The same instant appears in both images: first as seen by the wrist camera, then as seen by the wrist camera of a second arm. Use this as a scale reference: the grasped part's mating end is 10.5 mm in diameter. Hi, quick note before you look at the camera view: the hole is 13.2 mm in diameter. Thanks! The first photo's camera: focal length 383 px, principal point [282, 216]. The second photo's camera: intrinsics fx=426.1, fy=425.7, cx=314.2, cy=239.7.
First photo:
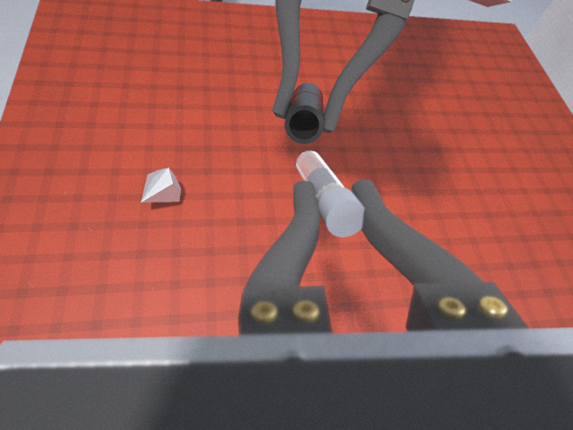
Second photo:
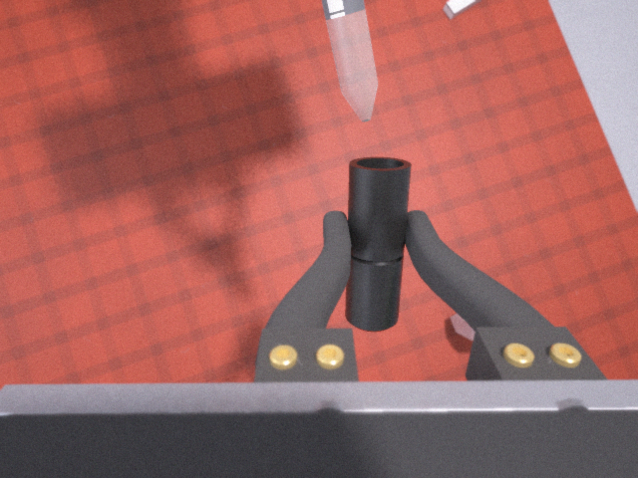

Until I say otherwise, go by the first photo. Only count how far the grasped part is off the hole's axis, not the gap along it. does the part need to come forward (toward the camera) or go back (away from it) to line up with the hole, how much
forward, 10.1 mm

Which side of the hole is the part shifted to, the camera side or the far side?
The far side, 10.1 mm.

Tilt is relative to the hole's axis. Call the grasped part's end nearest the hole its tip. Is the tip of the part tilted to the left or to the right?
The tip is tilted to the left.

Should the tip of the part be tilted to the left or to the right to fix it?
The tip should be tilted to the right.

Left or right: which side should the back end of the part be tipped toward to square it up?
Left

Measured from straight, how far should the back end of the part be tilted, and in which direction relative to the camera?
2°, away from the camera

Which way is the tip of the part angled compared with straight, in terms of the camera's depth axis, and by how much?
Away from the camera, 2°

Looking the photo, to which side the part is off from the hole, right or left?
Right
